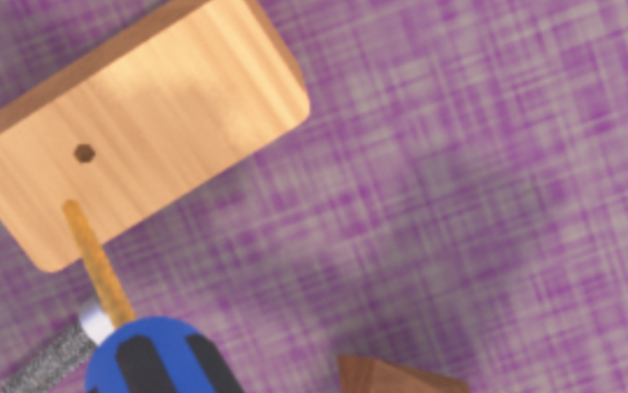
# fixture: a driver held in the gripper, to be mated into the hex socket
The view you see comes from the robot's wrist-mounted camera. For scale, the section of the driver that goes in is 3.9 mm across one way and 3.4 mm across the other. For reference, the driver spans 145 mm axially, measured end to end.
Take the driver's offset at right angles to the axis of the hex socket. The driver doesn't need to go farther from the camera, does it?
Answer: No, it doesn't.
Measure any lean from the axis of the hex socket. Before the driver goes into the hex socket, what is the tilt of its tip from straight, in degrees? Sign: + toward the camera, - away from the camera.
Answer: -8.7°
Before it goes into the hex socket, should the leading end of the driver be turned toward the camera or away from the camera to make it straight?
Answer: toward
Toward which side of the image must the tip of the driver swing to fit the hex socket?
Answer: Right
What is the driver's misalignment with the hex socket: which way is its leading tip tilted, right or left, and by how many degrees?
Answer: Left, 11.2 degrees
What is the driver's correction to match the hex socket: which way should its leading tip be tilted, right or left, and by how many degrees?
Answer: Right, 11.2 degrees
